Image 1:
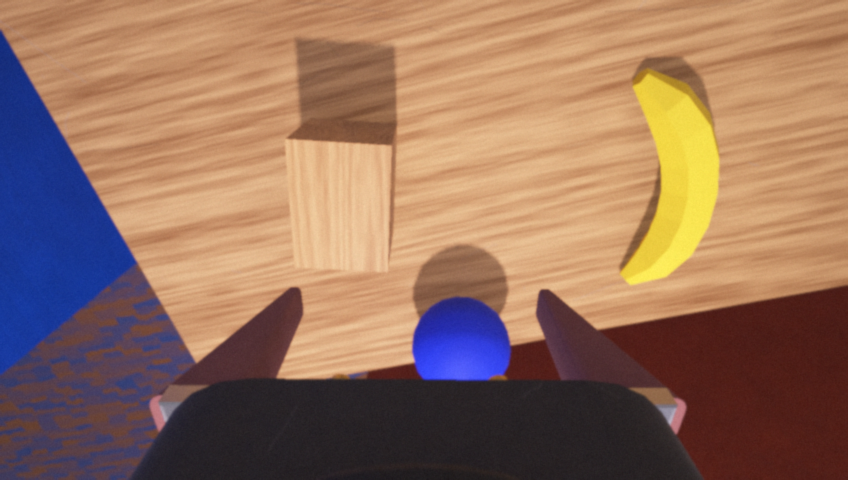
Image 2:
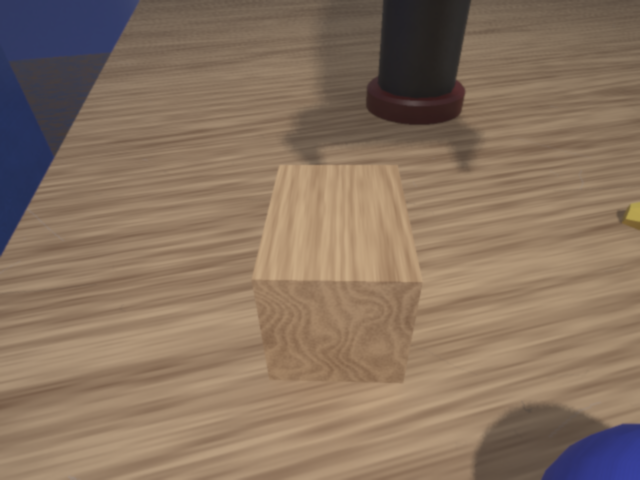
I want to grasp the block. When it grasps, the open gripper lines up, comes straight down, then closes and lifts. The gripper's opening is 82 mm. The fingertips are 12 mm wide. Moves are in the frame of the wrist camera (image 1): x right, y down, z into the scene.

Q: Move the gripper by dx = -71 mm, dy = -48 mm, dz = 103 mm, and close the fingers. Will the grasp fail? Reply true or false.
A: true

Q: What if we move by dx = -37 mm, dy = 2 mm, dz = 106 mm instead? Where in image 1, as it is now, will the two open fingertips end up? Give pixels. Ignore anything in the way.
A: [289, 279] and [428, 280]

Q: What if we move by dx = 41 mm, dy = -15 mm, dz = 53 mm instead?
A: [421, 253] and [595, 255]

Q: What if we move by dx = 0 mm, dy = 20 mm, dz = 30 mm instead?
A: [322, 339] and [518, 340]

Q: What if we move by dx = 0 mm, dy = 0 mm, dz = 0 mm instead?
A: [302, 300] and [536, 302]
